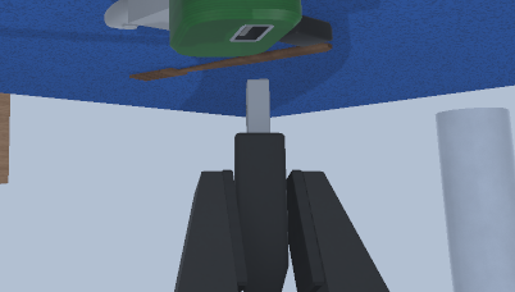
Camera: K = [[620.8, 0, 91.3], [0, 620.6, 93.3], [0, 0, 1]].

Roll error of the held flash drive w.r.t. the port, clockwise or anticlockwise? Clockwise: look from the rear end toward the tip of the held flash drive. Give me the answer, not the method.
anticlockwise
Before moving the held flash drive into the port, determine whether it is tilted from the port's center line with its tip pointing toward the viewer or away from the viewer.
away
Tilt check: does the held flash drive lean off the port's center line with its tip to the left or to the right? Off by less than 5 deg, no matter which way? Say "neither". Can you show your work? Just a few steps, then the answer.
Tip at (256, 85)
30 mm back along its center line: (259, 224)
If it were straight, that would be at (263, 224)
The difference has a component of 3.3 px to the left
At about 4.9 px/mm, that's 3.3 / 4.9 = 0.7 mm
Its rear end leans asin(0.7 / 30) = 1° that way, so its tip points to the right
So: neither
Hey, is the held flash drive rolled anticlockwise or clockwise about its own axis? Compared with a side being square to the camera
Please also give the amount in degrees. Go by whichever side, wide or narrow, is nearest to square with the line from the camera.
clockwise, 3 deg
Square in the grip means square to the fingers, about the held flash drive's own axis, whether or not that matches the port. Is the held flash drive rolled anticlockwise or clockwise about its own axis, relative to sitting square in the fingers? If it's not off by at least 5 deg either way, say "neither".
anticlockwise
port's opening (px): (250, 33)
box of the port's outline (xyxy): [232, 25, 270, 40]
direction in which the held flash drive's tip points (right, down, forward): [0.04, -0.97, 0.24]
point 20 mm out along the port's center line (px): (254, 122)
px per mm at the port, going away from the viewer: 1.1
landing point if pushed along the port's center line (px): (254, 33)
